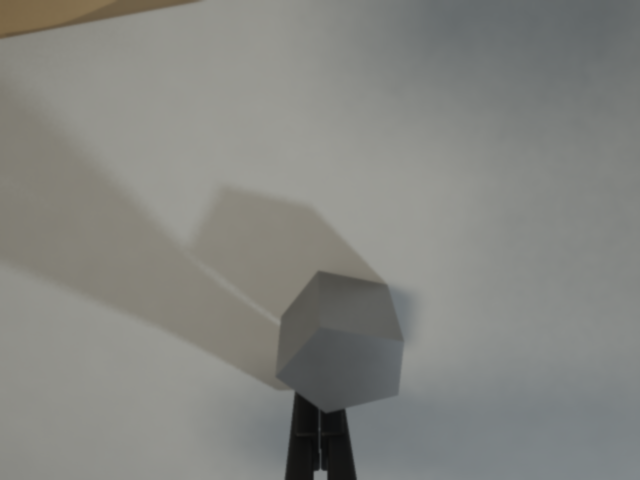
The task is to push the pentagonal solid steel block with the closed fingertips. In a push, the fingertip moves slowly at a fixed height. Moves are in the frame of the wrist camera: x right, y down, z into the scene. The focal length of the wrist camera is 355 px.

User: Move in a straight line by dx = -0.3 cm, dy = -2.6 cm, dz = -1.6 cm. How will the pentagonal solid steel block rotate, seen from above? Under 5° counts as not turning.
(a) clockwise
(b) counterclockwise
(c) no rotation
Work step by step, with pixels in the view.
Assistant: The push goes from (318, 404) to (309, 345).
In the view, it goes mostly up.
The center of mass is at (341, 340). Projected to the push's height, it's at (340, 332).
The push's line passes left of the center of mass.
Pushing up, left of the center of mass, turns it clockwise.
Answer: a

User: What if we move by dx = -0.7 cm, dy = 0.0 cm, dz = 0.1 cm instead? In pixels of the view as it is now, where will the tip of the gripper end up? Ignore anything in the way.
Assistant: (299, 403)
